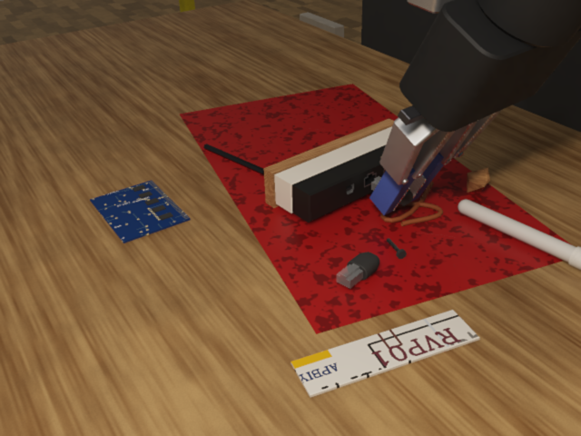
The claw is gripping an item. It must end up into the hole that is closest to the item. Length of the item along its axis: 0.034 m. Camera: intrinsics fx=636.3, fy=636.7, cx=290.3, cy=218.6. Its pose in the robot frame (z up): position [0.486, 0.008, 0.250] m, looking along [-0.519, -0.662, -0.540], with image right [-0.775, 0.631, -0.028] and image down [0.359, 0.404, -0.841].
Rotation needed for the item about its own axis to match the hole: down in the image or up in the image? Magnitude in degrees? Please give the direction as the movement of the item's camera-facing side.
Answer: 0.0°
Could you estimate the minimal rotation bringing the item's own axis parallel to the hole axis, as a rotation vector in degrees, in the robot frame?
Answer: [0, 0, 0]
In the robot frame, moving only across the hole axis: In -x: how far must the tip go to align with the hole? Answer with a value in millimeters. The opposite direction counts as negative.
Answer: 0.0
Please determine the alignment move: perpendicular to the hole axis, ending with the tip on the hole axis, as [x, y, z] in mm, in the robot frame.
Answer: [0.0, 0.0, 0.0]
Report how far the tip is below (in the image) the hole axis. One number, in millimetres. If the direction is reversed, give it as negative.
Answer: 0.0
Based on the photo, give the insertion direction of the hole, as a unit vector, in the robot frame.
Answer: [0.00, -1.00, 0.00]
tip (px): [376, 183]
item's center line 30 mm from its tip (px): [403, 197]
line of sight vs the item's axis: 53.8°
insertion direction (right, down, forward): [-0.63, -0.40, 0.66]
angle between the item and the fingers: 62.4°
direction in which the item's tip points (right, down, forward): [-0.63, -0.41, 0.66]
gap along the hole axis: 6.8 mm
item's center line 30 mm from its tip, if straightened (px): [403, 197]
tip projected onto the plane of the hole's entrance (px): [370, 180]
